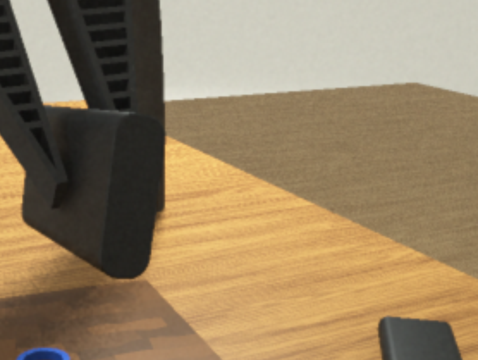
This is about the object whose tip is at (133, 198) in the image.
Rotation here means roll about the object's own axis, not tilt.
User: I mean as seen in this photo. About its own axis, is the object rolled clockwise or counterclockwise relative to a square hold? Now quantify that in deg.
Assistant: Clockwise, 15 deg
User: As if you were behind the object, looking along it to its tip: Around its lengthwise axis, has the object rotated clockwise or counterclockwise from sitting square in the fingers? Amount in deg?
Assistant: Counterclockwise, 15 deg
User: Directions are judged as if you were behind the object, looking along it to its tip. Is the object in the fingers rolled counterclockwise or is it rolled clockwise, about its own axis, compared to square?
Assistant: Counterclockwise
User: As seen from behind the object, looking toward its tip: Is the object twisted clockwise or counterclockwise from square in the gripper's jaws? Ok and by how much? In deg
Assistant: Counterclockwise, 15 deg
